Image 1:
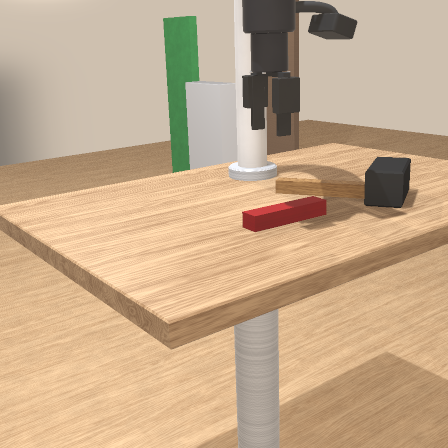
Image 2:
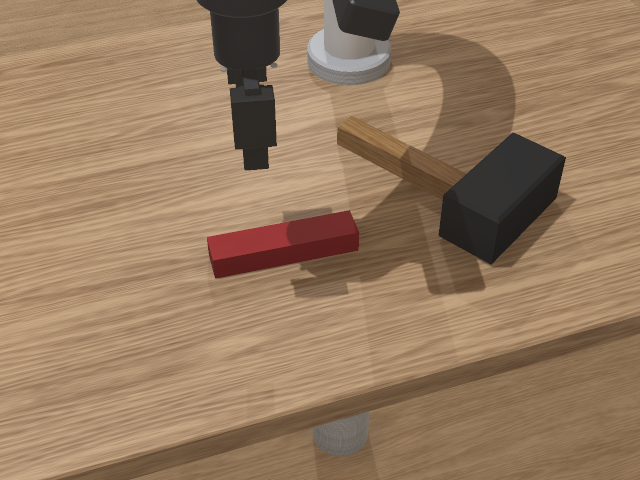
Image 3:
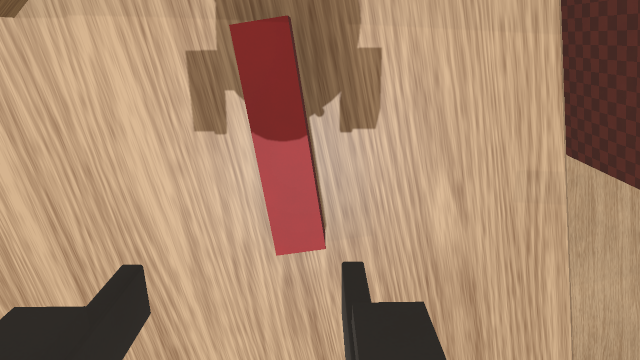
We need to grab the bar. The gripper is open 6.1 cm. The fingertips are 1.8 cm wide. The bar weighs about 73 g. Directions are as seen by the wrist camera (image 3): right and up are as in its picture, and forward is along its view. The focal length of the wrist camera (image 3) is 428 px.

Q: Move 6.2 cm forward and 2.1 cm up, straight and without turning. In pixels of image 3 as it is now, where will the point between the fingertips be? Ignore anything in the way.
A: [268, 209]

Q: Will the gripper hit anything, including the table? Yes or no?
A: No

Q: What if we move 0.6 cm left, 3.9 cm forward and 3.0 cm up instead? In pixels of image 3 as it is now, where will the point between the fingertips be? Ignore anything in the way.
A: [246, 189]

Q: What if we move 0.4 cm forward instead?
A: [246, 285]

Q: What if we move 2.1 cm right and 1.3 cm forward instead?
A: [313, 278]

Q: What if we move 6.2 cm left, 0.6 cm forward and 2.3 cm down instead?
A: [60, 353]

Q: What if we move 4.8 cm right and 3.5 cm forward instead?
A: [380, 265]

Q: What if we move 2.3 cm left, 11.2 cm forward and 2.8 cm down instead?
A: [239, 287]

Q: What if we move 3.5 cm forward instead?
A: [260, 265]

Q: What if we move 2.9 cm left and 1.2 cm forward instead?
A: [166, 278]
